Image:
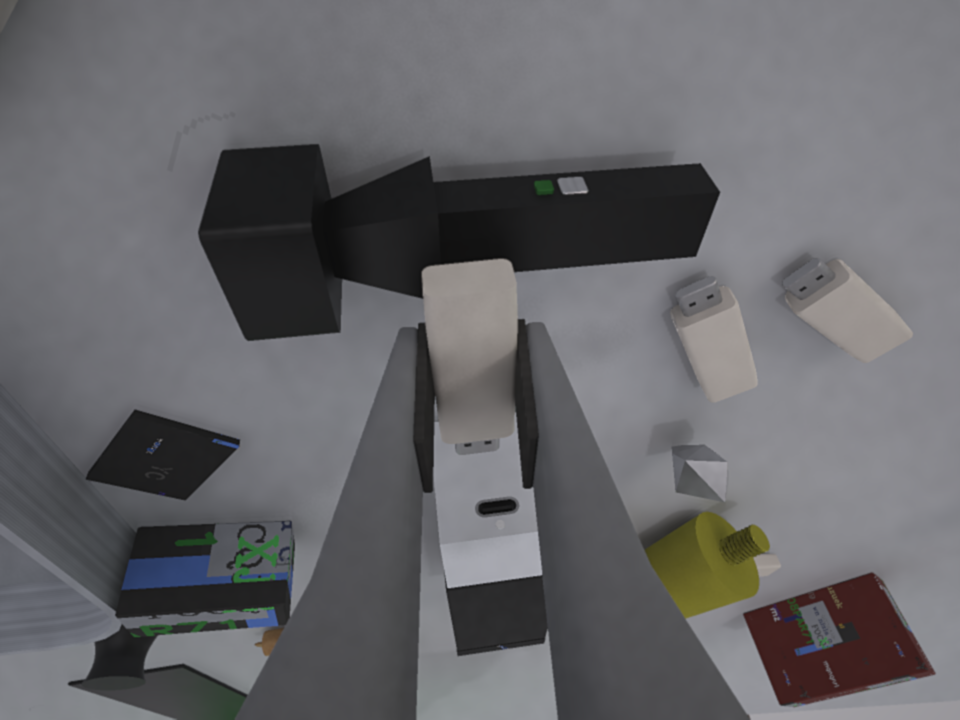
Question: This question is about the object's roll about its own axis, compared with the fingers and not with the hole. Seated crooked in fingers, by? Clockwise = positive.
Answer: -5°
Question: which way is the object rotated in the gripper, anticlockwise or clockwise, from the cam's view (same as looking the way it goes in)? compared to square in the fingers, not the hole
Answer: anticlockwise
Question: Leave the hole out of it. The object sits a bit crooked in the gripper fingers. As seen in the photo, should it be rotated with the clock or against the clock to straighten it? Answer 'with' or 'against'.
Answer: with
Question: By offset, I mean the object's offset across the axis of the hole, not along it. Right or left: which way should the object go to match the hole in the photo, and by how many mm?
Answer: Right, 3.9 mm
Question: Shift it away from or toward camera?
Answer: Away
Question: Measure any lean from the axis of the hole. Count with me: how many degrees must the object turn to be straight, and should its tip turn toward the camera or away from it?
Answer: 3 degrees, away from the camera.
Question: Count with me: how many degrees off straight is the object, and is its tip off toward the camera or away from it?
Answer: 3 degrees, toward the camera.
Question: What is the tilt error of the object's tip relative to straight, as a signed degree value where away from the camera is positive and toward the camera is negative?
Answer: -3°
